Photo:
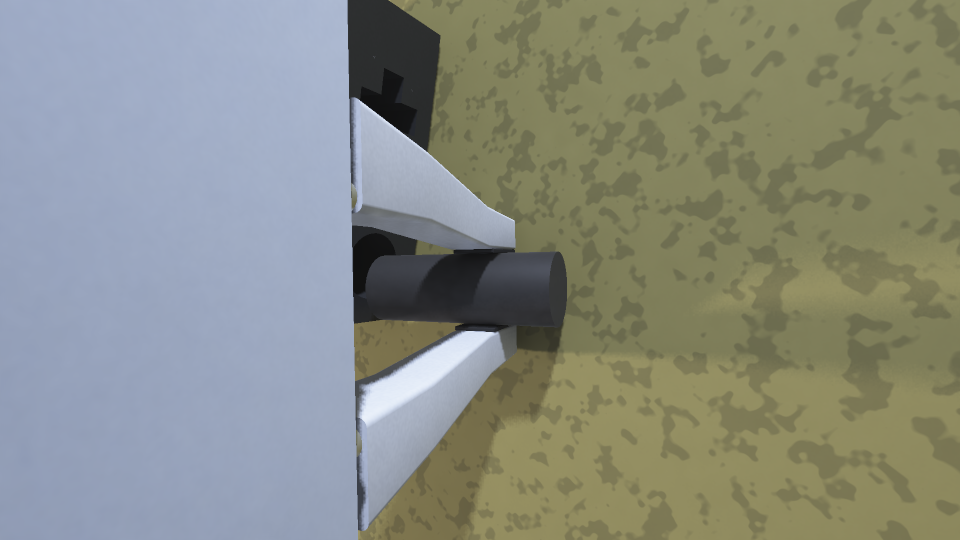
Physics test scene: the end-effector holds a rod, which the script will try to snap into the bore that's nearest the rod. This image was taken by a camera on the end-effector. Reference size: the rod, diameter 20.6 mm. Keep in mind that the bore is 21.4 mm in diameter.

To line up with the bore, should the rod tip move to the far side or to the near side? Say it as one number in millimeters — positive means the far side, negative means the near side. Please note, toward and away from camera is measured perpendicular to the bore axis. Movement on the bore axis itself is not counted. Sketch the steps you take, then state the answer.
Leading end at (385,287), bore at (372,266)
Gap along the axis ≈ 5.4 mm
Pushed straight in, it lands at (373,284)
Its miss has a component of 5.5 px to the far side
Scale that way ≈ 2.23 px/mm
Offset = 5.5 / 2.23 = 2.5 mm
So: -2.5

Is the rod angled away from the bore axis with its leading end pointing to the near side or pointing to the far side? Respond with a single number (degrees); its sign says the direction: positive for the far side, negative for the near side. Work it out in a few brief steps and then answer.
If it were straight, the rod would be seen about 47° from end-on
It's seen about 55° from end-on
Its back end leans 55 - 47 = 8° to the far side, so its leading end points to the near side
So: -8

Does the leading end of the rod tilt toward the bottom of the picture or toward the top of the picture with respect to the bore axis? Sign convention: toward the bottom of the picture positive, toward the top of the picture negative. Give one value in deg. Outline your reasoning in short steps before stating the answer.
Leading end at (385,287)
50 mm back along its center line: (535,289)
If it were straight, that would be at (521,322)
The difference has a component of 36.5 px toward the top of the picture
At about 3.7 px/mm, that's 36.5 / 3.7 = 9.9 mm
Its back end leans asin(9.9 / 50) = 11° that way, so its leading end points toward the bottom of the picture
So: +11
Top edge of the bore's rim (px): (381,234)
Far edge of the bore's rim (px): (394,271)
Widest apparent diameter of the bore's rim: 66 px
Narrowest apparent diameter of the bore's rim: 48 px
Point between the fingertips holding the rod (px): (497,286)
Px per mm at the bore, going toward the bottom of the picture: 3.1
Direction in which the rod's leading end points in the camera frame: [-0.92, 0.01, 0.40]
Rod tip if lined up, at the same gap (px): (384,268)
